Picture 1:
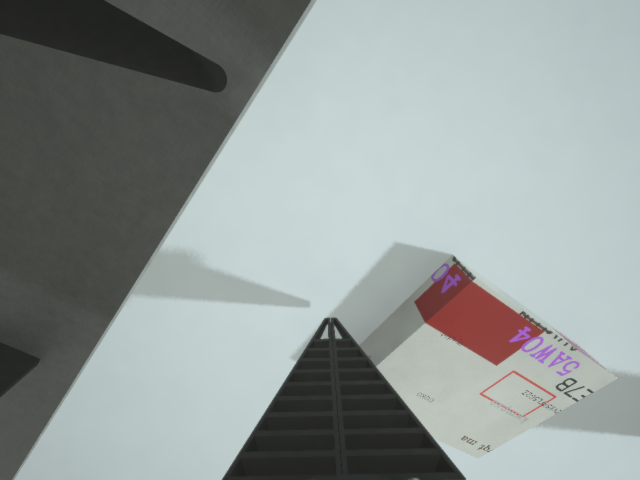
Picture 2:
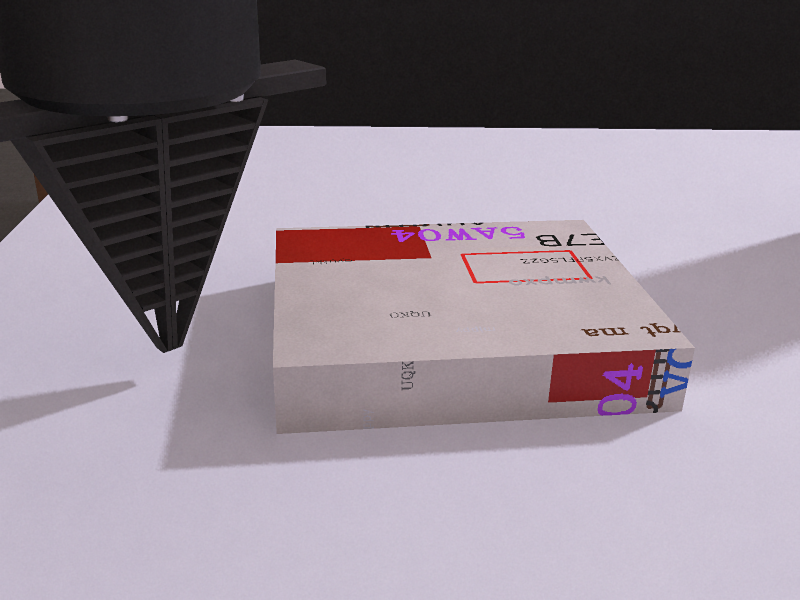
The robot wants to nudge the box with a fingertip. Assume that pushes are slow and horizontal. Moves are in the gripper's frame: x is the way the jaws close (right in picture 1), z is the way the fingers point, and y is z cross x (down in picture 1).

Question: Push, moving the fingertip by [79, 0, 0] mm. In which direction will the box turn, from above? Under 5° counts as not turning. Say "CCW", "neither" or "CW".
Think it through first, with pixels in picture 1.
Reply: The push goes from [330, 320] to [468, 317].
In picture 1, it goes mostly right.
The center of mass is at [467, 371].
The push's line passes above the center of mass.
Pushing right, above the center of mass, turns it clockwise.
Answer: CW

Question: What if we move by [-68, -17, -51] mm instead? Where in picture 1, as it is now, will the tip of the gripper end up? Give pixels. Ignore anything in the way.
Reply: [151, 386]

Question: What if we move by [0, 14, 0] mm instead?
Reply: [330, 339]

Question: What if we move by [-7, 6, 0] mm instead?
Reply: [319, 329]
